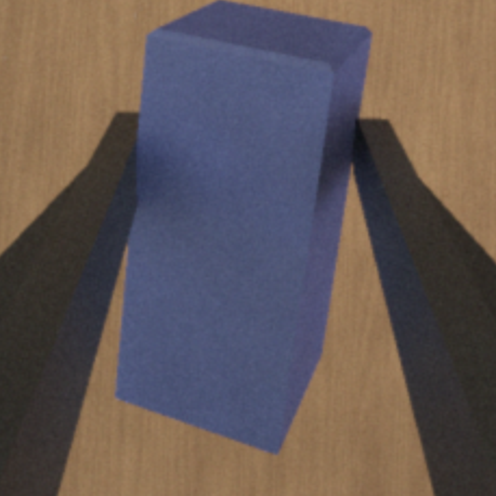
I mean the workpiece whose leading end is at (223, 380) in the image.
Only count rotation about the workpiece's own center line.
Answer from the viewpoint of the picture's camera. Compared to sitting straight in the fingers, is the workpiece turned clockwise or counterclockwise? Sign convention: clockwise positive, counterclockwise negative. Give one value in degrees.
+18

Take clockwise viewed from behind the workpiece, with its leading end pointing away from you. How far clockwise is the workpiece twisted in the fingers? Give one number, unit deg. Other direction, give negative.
+18

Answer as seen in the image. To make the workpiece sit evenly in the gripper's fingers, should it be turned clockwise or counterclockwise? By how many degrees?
counterclockwise, 18°

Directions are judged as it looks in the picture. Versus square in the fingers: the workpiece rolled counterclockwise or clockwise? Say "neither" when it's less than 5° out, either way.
clockwise
